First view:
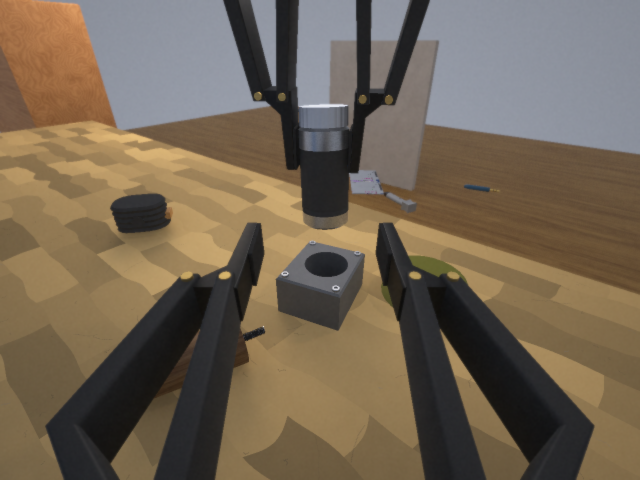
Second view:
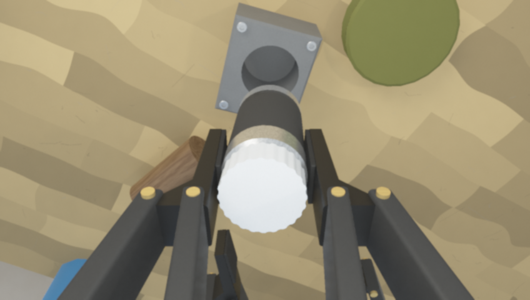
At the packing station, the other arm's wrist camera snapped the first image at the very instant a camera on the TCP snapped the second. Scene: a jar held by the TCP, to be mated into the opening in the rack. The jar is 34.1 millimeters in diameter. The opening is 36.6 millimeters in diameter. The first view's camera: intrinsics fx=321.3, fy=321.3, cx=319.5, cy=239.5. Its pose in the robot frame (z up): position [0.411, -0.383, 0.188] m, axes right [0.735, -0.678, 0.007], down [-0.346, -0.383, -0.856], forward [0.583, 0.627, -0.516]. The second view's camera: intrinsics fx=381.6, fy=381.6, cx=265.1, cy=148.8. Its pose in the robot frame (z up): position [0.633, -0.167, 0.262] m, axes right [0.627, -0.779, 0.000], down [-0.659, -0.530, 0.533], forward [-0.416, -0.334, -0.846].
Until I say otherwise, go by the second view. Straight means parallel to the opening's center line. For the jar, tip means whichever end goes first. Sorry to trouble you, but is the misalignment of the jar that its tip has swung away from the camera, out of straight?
Yes
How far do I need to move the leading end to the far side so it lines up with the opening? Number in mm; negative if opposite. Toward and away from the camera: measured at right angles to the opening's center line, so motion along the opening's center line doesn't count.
-6.3
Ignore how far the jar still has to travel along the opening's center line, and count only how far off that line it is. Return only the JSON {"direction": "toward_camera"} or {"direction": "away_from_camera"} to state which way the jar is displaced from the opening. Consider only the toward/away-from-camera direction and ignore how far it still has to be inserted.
{"direction": "away_from_camera"}
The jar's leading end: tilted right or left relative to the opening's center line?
Right
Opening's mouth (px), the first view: [326, 263]
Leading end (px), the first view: [325, 221]
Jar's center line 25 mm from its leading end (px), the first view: [325, 189]
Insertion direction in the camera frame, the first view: [-0.01, 0.86, 0.52]
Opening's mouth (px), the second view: [270, 74]
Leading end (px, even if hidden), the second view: [269, 113]
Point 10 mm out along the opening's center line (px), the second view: [270, 79]
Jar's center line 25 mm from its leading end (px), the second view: [268, 132]
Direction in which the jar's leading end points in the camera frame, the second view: [0.04, -0.46, 0.89]
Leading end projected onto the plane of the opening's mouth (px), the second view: [269, 83]
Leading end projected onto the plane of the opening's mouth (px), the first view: [324, 268]
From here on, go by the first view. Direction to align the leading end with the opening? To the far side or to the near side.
Far side
